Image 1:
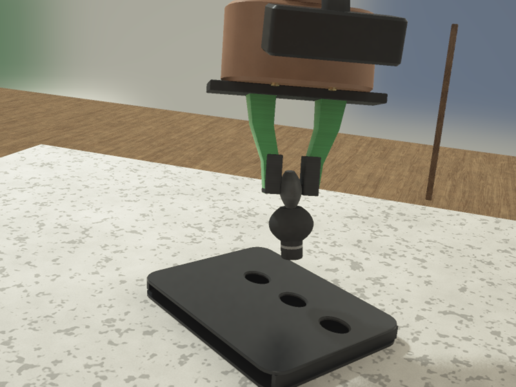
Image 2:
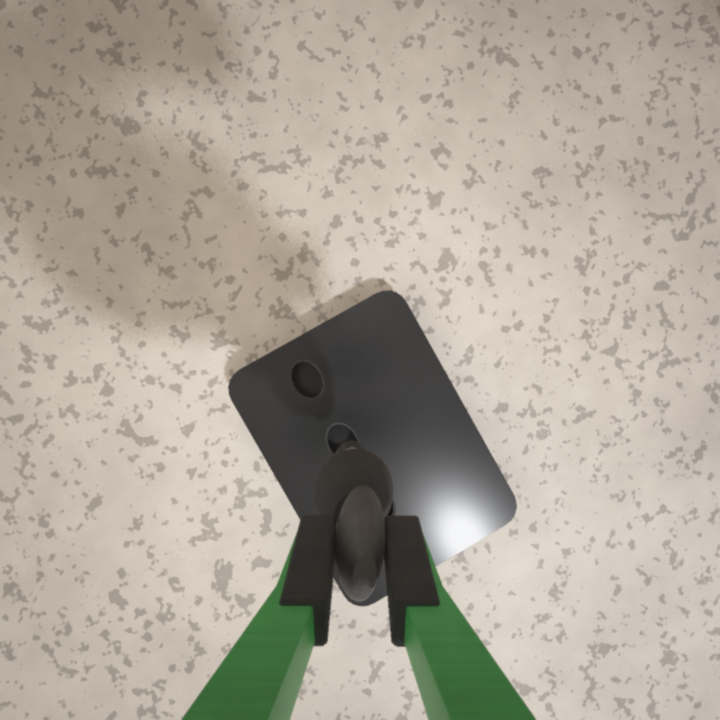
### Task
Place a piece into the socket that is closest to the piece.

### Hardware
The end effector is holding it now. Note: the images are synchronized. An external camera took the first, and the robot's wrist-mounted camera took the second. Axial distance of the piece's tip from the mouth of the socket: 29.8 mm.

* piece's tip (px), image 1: (291, 256)
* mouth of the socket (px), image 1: (293, 299)
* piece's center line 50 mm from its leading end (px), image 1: (290, 176)
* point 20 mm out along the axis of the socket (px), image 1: (295, 270)
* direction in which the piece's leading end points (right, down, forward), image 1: [0.03, 0.99, 0.13]
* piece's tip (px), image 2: (349, 460)
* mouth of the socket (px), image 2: (342, 442)
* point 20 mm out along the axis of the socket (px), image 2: (341, 455)
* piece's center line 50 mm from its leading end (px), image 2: (362, 565)
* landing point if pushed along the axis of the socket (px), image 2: (349, 440)
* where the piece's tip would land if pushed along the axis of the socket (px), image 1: (288, 300)
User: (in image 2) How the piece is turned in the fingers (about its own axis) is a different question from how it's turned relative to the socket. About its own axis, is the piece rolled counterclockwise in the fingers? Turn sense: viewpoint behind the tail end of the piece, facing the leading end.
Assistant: no
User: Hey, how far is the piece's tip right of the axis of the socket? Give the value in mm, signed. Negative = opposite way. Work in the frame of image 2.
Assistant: 3.4
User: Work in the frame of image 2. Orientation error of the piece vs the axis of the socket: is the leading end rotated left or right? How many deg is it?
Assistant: left, 4°
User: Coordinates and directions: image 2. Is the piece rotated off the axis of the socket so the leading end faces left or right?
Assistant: left
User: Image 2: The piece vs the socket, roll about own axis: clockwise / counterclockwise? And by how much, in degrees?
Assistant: clockwise, 34°
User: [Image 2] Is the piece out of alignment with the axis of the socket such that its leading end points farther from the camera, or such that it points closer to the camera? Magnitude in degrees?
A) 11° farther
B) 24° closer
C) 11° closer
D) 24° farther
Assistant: C
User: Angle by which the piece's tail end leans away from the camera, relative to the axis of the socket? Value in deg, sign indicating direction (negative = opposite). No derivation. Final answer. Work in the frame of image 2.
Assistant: 11
